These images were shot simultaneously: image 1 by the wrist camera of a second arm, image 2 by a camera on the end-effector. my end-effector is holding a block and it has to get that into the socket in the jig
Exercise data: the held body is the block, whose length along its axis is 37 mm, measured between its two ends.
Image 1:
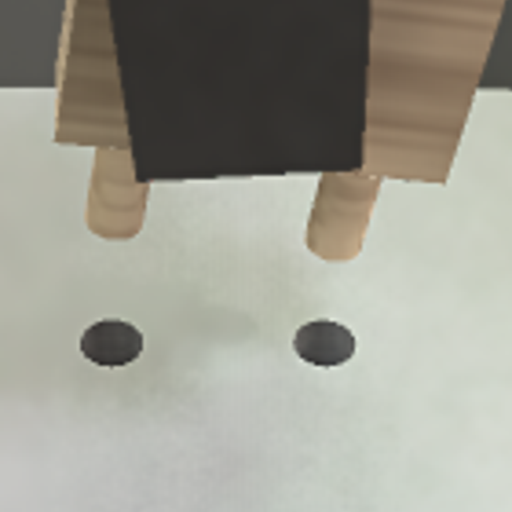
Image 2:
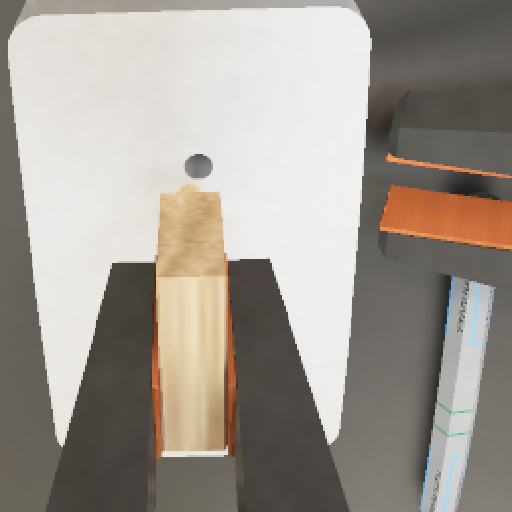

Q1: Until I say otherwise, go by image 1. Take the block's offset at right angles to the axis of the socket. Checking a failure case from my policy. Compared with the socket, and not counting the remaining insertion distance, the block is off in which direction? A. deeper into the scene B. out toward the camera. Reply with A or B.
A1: A
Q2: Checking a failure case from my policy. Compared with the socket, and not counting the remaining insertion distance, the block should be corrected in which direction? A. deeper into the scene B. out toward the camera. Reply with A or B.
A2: B
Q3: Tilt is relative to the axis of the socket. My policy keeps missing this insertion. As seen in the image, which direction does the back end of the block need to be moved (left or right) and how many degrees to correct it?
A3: Left, 8 degrees
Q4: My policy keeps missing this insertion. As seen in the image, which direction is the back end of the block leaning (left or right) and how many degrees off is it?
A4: Right, 8 degrees
